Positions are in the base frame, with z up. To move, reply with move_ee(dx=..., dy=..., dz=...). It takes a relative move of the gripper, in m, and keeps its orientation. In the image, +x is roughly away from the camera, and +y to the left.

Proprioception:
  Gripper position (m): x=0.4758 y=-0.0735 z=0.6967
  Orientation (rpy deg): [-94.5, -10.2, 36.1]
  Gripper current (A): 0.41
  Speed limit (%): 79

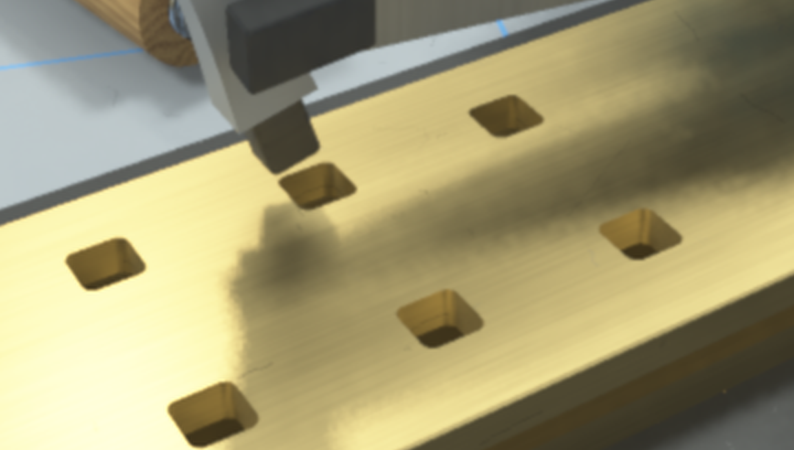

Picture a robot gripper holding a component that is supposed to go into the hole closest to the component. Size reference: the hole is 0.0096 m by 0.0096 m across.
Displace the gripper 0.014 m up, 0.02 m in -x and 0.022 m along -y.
move_ee(dx=-0.0200, dy=-0.0220, dz=0.0140)
